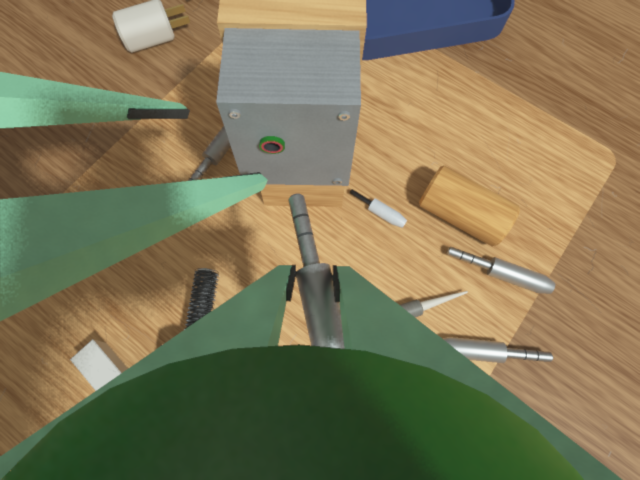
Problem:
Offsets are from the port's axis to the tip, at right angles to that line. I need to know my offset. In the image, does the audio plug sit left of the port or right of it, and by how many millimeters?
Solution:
Right of it, 10.1 mm
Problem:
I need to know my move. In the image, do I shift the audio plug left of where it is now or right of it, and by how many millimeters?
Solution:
Left of it, 10.1 mm
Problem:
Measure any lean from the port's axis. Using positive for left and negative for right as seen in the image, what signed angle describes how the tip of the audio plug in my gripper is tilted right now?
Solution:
14°
